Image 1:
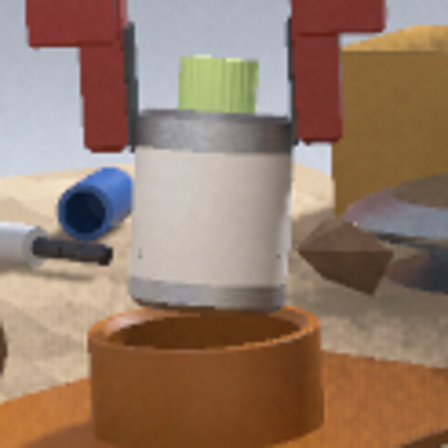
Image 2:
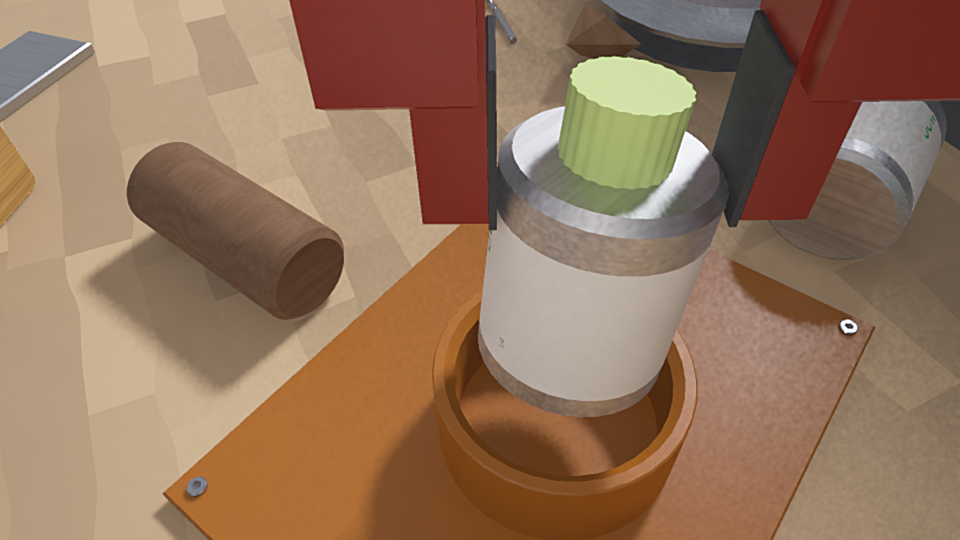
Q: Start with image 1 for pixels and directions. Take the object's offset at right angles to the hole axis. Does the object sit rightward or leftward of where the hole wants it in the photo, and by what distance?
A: Rightward, 0.9 mm
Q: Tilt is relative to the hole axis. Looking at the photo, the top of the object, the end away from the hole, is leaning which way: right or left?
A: right
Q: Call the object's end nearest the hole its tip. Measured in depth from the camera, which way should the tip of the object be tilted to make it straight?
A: Away from the camera
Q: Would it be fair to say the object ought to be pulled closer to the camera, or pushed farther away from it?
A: pulled
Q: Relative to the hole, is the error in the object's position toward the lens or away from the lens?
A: Away from the lens
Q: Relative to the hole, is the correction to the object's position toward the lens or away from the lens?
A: Toward the lens
